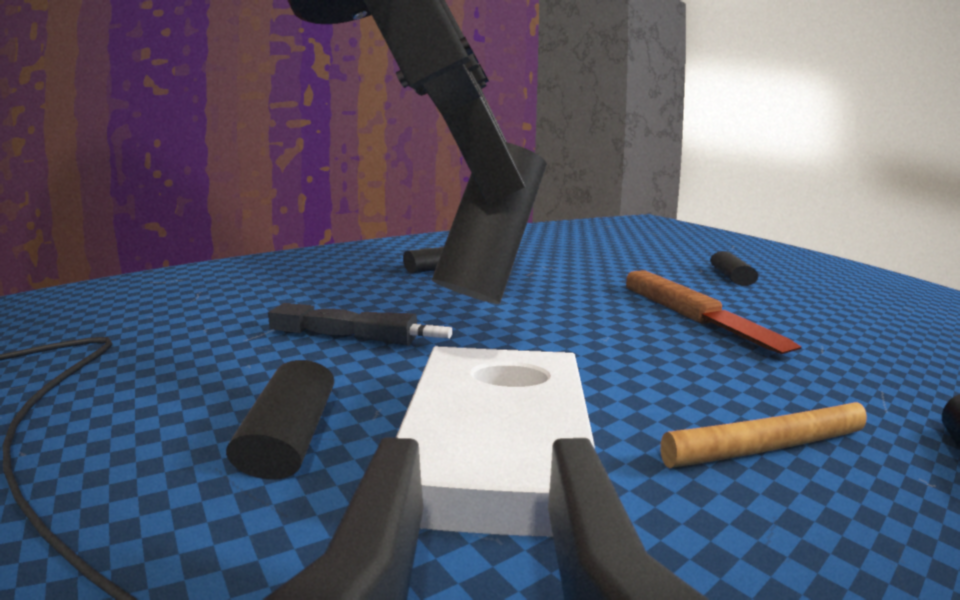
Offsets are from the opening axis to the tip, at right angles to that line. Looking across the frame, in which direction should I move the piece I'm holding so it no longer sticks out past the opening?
To the right.

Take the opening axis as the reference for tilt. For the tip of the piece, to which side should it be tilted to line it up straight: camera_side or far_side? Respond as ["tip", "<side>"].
["tip", "far_side"]

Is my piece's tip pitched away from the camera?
No.

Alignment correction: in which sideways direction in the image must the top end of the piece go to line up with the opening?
Left
